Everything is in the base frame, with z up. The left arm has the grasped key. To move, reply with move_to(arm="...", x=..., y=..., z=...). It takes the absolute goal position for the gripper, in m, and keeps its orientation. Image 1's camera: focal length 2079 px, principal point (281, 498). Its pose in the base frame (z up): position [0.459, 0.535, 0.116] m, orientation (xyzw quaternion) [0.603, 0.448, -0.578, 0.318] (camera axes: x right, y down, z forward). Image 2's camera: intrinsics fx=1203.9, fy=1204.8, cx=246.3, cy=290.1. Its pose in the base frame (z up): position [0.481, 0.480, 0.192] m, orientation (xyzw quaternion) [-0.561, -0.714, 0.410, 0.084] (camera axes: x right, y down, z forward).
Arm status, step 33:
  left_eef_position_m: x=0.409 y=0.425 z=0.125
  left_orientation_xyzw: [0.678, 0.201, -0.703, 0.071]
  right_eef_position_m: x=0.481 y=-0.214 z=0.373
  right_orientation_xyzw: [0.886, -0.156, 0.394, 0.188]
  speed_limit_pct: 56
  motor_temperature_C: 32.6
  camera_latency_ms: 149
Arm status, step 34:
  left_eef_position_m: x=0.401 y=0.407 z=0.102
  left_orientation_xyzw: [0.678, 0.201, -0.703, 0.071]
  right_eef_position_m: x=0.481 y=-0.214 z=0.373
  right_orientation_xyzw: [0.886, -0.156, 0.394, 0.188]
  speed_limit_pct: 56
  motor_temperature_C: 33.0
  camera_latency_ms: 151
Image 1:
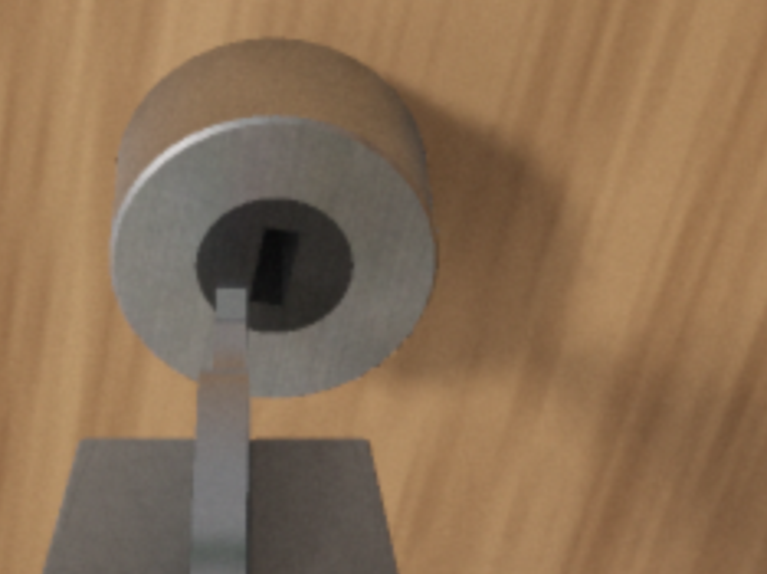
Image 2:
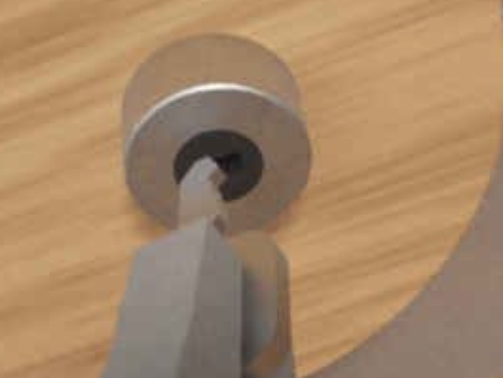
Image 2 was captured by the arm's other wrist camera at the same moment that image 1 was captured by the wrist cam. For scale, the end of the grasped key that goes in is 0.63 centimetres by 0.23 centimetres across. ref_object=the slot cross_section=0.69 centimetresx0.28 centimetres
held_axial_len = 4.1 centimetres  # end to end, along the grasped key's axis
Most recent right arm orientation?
[0.886, -0.156, 0.394, 0.188]
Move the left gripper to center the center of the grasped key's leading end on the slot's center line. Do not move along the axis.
move_to(arm="left", x=0.401, y=0.408, z=0.099)
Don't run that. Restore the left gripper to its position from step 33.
move_to(arm="left", x=0.409, y=0.425, z=0.125)
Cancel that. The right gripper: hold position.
move_to(arm="right", x=0.481, y=-0.214, z=0.373)
